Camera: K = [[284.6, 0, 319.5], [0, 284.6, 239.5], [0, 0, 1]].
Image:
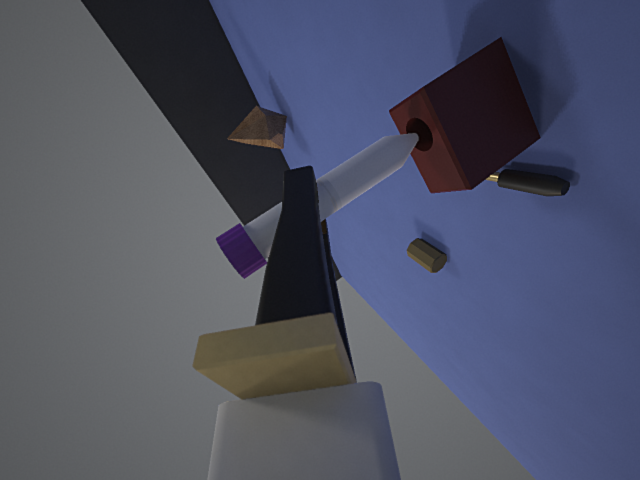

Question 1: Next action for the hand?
It's lined up and straight, so slide it straight in.
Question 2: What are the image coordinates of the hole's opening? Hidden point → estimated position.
x=419, y=135
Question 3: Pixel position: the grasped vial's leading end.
x=415, y=137
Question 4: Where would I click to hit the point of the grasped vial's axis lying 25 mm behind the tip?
x=379, y=160
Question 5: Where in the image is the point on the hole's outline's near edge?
x=429, y=128
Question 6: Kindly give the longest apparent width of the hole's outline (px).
36
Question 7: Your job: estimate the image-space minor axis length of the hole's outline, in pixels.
23
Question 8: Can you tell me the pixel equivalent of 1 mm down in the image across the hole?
1.9
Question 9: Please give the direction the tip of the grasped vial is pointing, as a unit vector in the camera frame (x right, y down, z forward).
[0.81, -0.56, 0.18]
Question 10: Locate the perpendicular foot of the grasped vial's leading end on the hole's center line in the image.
x=415, y=137
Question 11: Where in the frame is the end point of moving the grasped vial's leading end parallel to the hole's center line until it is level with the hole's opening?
x=418, y=134
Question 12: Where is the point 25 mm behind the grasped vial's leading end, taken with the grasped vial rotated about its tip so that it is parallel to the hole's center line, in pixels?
x=379, y=161
